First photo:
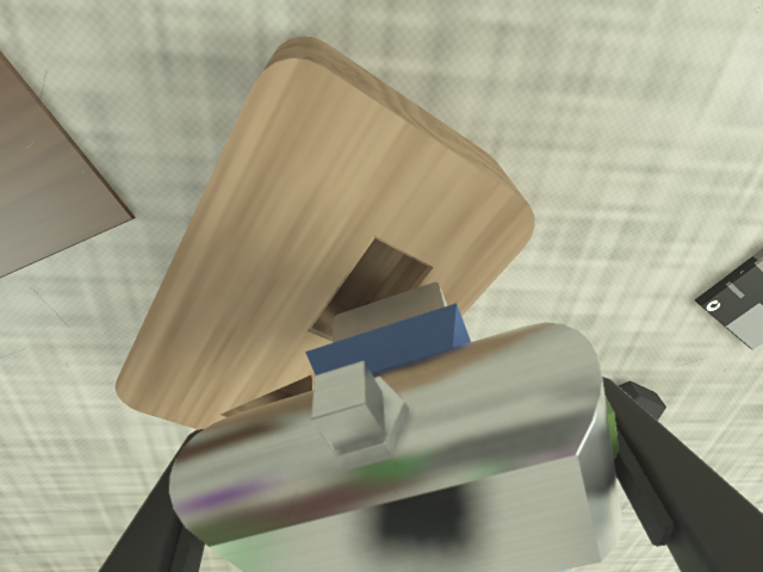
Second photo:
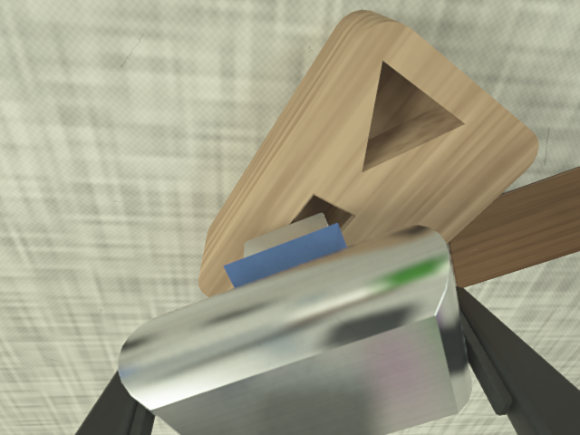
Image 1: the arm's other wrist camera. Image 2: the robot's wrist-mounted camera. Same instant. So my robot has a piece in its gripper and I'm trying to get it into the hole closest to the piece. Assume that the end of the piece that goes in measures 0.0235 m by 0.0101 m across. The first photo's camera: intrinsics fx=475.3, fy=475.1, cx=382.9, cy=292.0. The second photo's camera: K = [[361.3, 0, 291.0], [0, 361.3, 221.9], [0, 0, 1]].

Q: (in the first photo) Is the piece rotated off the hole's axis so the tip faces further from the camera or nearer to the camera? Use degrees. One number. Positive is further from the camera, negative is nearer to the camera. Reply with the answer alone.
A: -2.0
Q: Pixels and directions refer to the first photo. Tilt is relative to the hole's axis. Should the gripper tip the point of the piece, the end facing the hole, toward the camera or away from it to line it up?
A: Away from it
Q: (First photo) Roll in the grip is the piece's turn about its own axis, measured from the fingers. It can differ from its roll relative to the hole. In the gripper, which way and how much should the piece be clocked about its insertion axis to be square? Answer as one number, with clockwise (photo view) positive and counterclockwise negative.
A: 15.0°
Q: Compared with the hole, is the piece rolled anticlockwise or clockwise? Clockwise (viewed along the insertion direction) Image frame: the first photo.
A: Clockwise
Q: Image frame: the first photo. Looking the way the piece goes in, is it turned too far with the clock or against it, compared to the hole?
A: With it
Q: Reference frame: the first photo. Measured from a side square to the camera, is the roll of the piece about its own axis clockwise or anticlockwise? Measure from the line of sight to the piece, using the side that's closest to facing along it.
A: Anticlockwise
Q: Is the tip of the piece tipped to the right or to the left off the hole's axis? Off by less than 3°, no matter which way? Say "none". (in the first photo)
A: none
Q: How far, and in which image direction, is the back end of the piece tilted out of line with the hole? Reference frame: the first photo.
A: 1.6° to the left
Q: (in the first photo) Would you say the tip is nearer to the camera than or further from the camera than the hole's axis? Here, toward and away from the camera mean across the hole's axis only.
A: Further
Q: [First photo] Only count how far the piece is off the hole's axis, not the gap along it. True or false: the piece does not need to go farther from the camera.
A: True
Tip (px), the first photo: (393, 314)
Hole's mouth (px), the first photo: (368, 300)
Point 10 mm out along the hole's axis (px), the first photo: (370, 329)
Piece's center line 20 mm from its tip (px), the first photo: (400, 385)
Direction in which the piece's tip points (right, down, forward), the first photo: [-0.05, -0.61, 0.79]
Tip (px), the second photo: (289, 239)
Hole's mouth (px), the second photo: (306, 239)
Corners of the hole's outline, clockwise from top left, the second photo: (314, 196), (352, 216), (300, 276), (263, 261)
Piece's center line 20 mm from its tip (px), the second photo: (297, 289)
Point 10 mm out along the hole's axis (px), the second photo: (310, 262)
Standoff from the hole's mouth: 2.5 mm
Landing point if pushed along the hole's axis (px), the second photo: (288, 234)
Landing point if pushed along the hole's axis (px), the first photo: (392, 307)
